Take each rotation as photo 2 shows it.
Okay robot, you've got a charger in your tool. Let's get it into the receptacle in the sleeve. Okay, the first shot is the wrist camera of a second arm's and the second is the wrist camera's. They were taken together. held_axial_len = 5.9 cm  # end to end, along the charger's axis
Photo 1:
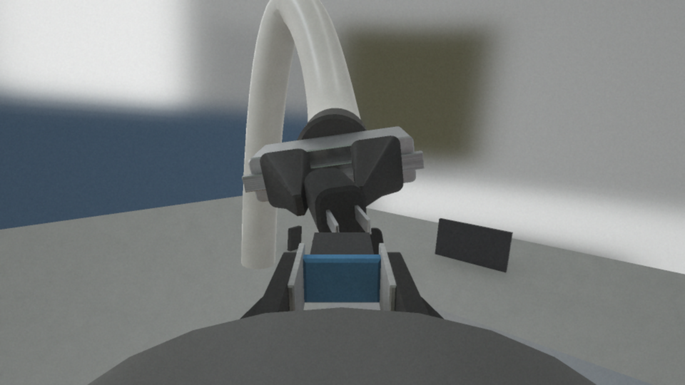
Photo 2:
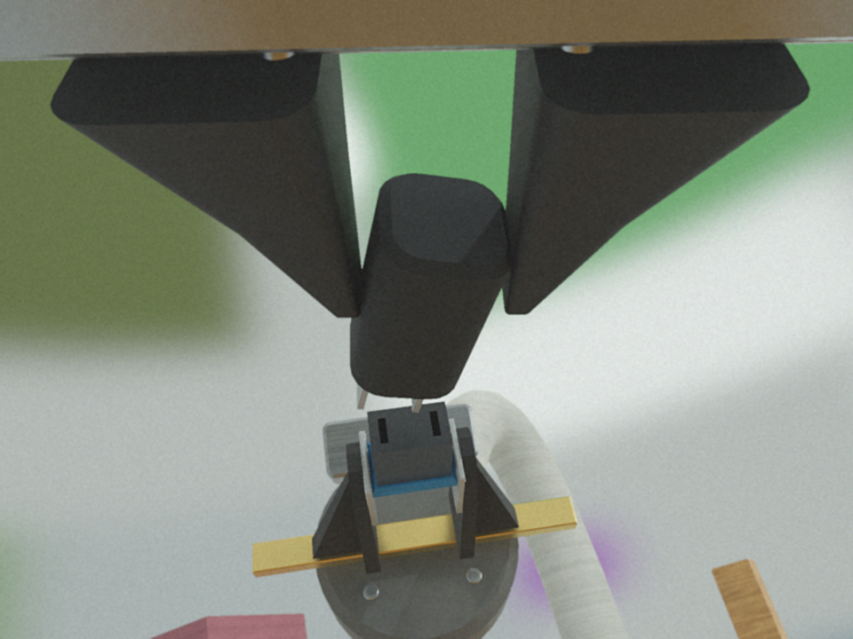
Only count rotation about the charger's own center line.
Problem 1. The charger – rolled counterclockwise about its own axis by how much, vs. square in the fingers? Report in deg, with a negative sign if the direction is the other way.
3
